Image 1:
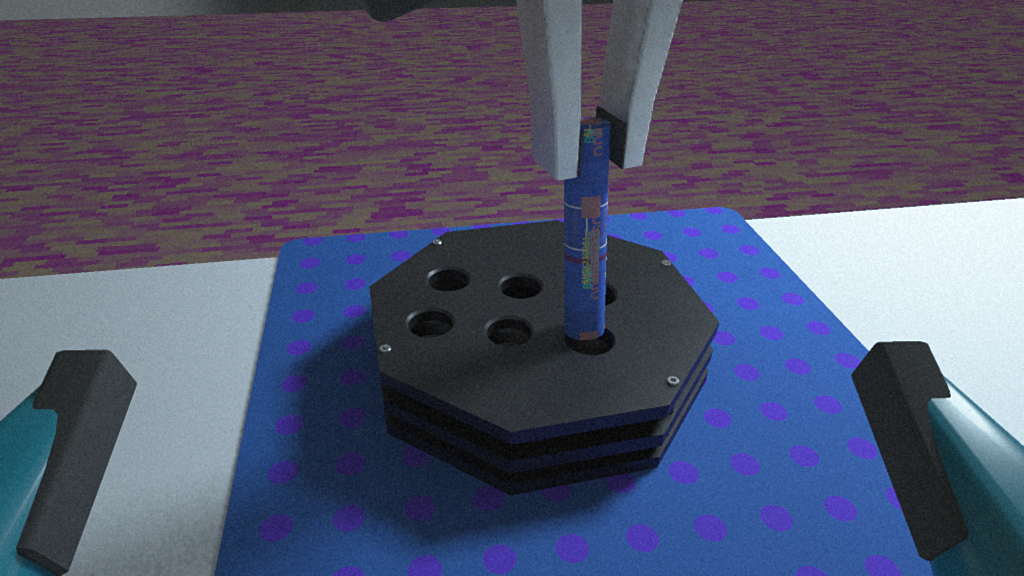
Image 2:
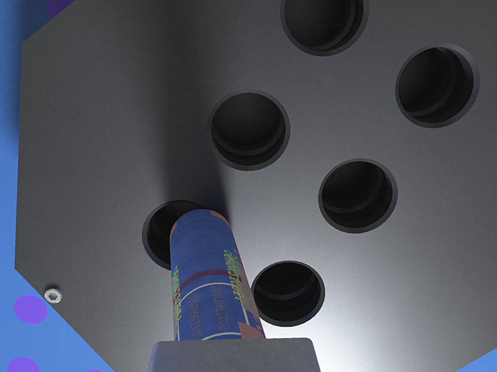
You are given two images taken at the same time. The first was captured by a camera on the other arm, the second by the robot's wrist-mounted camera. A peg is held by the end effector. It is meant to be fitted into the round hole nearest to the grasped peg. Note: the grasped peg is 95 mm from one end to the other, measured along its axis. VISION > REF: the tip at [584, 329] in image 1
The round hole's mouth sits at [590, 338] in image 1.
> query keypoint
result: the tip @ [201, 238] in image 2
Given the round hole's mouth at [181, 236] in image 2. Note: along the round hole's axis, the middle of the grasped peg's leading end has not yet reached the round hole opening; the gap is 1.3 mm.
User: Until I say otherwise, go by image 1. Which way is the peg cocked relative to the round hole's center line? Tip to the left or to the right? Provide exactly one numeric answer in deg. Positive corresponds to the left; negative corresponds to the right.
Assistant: -4
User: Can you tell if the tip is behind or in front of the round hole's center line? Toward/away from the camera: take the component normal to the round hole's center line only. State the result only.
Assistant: Behind
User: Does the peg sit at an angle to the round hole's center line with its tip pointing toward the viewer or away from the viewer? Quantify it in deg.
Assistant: 6 deg toward
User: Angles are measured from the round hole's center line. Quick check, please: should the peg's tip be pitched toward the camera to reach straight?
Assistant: No
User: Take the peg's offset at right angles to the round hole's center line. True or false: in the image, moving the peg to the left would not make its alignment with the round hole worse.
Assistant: False
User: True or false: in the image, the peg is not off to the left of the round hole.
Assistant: False
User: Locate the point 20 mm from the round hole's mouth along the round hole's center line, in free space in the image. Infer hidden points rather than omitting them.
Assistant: [593, 303]
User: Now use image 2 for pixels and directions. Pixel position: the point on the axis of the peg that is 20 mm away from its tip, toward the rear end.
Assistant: [207, 269]
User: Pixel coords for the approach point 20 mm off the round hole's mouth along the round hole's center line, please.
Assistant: [174, 268]
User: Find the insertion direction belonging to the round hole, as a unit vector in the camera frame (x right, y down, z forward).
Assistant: [-0.03, -0.32, 0.95]
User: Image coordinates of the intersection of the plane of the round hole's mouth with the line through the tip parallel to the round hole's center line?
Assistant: [201, 236]
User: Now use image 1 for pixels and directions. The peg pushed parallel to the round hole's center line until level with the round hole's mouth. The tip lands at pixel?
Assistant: [583, 331]
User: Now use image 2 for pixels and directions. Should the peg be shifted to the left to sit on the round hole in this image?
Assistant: Yes
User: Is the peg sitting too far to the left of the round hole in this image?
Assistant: No
